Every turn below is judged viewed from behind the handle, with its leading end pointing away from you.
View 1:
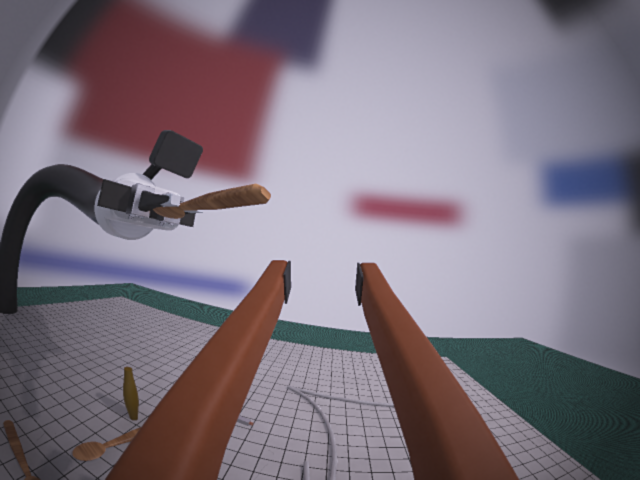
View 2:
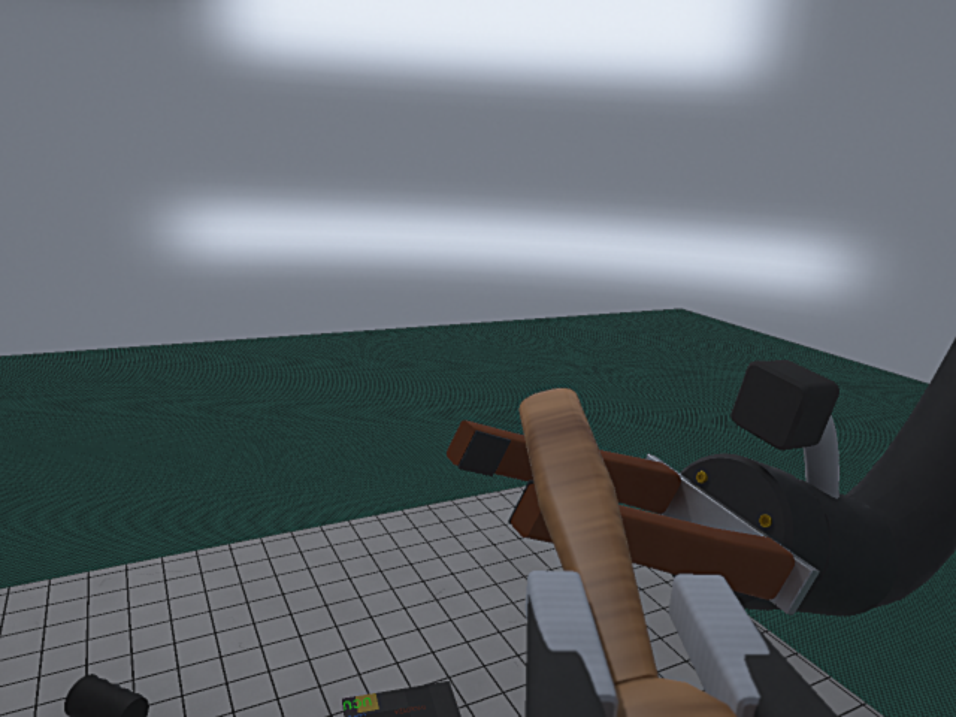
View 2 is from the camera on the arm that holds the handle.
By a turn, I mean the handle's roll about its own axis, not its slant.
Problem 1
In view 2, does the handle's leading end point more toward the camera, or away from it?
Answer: away
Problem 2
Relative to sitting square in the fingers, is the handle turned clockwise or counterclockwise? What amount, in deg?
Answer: counterclockwise, 18°
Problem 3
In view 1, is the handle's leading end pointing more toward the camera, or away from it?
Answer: toward
